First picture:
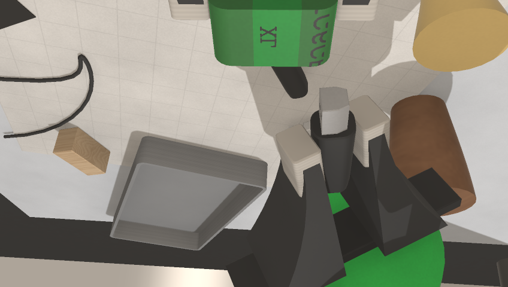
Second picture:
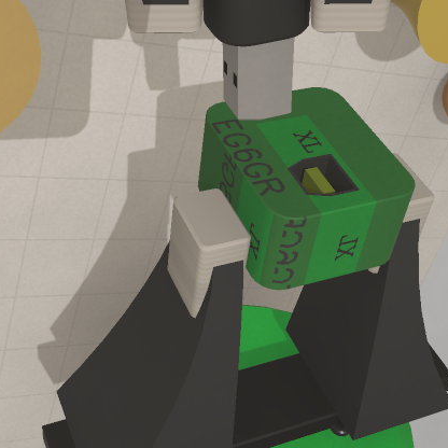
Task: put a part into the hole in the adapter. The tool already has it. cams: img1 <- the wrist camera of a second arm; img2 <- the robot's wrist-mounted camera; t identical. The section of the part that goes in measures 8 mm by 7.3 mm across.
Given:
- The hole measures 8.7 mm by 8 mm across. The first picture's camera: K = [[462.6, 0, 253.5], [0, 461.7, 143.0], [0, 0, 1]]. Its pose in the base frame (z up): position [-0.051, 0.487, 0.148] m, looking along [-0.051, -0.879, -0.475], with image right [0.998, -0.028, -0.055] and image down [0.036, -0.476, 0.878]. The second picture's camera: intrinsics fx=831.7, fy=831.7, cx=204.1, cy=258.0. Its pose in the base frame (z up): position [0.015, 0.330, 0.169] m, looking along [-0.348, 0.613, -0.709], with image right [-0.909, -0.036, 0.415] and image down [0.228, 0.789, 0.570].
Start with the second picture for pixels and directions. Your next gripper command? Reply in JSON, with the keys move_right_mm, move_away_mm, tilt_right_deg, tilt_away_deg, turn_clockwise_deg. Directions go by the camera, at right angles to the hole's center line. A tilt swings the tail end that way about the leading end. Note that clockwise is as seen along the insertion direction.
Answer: {"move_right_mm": 11.8, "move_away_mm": 9.8, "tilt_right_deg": 7, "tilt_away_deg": -2, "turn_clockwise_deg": -3}
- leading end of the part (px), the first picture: [334, 98]
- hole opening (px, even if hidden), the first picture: [278, 43]
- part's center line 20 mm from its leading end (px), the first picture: [332, 137]
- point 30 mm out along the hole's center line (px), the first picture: [276, 122]
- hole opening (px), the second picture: [321, 176]
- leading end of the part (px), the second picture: [255, 105]
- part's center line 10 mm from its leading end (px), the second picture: [255, 39]
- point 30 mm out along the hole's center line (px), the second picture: [363, 5]
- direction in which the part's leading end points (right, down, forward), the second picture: [0.03, 0.74, 0.67]
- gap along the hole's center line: 17.6 mm
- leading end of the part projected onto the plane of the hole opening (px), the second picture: [239, 200]
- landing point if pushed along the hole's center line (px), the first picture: [343, 48]
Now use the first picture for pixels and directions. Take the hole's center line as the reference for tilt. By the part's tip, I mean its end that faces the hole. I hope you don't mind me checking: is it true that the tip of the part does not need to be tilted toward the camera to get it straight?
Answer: Yes
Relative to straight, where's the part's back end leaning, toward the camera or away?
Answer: It's leaning away from the camera.
